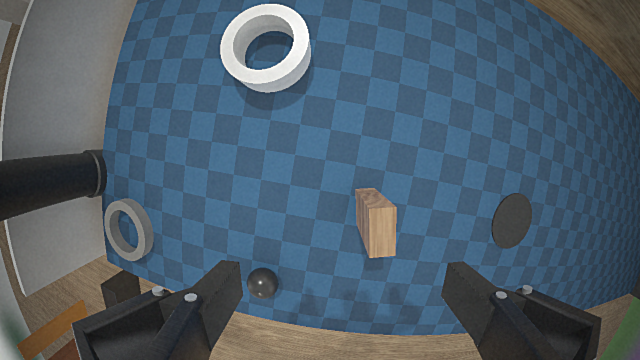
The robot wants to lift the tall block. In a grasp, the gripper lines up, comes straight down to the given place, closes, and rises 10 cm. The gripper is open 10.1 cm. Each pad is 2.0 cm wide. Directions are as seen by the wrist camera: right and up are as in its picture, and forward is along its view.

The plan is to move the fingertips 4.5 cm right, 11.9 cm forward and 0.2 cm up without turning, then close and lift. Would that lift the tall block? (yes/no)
yes

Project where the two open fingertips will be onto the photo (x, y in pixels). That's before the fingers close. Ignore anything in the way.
(327, 230) and (429, 229)

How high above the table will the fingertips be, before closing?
10.1 cm
